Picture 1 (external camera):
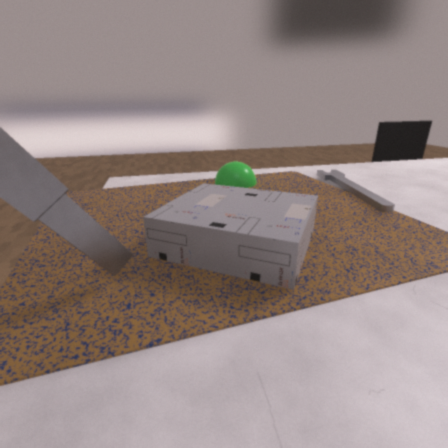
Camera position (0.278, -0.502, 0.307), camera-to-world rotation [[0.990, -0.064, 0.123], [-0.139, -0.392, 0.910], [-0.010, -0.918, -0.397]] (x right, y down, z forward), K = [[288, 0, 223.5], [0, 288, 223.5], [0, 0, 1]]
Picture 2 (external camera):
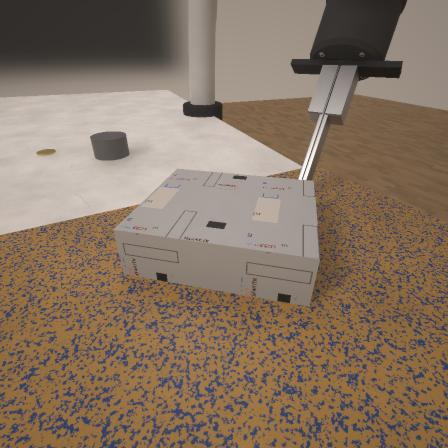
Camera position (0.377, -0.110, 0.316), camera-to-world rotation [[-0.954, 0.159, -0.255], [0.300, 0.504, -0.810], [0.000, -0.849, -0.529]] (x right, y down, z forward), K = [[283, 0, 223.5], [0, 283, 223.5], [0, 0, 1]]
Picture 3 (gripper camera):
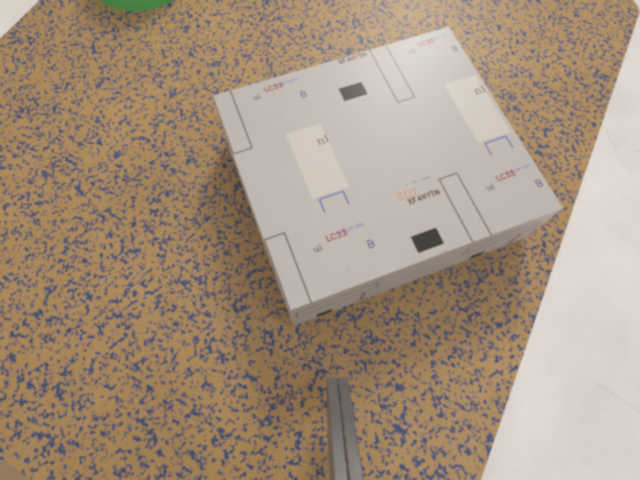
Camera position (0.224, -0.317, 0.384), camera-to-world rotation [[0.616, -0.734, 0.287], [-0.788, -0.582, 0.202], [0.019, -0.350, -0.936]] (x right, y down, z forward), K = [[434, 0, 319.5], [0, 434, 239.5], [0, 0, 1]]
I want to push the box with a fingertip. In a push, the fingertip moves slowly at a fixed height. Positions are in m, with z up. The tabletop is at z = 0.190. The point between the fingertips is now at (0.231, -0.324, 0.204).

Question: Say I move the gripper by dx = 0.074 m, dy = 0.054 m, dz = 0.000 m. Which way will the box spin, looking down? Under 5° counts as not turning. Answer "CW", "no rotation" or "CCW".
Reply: CW
